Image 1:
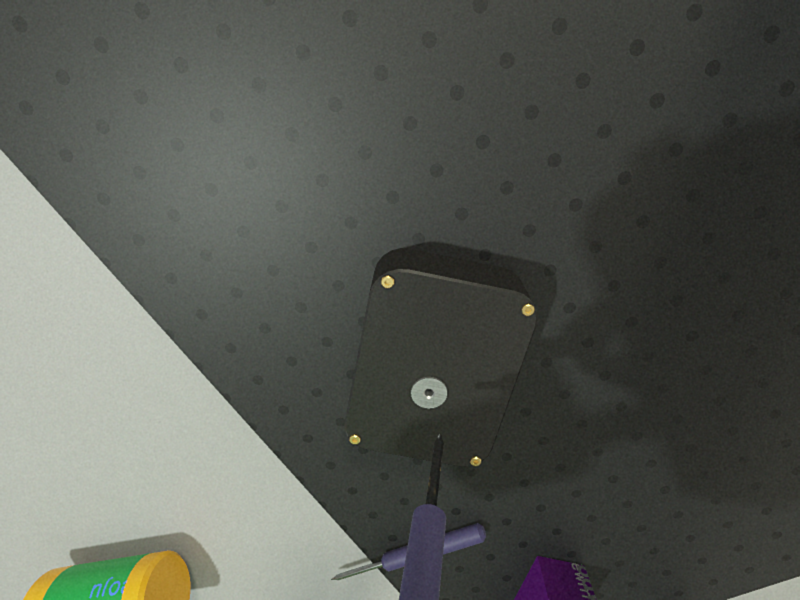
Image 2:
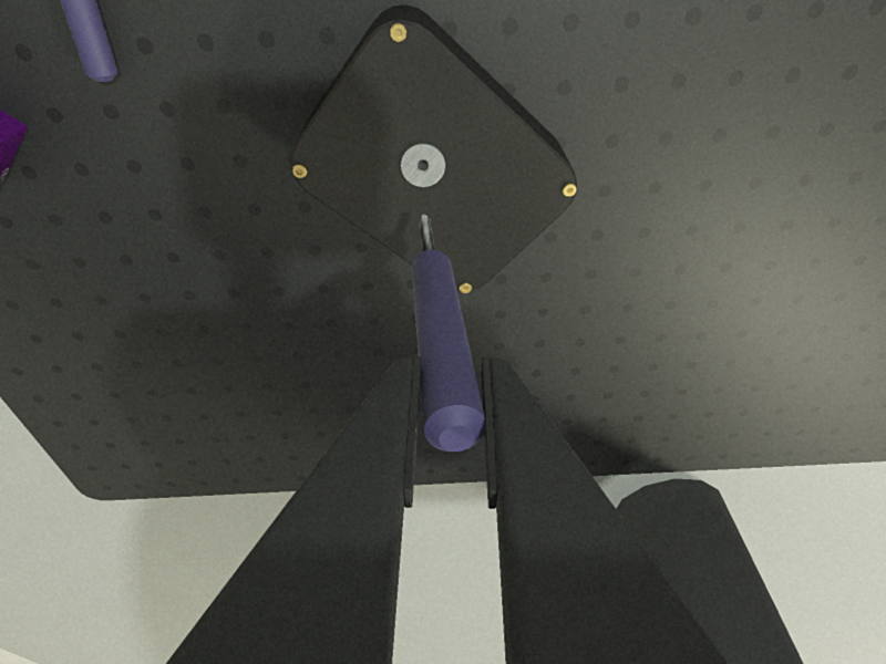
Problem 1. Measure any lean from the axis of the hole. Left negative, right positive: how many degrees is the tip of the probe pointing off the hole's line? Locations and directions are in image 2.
-3°

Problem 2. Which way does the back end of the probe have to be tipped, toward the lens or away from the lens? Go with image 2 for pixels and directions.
Away from the lens

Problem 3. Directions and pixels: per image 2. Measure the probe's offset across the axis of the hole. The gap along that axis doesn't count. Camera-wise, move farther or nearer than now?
Nearer
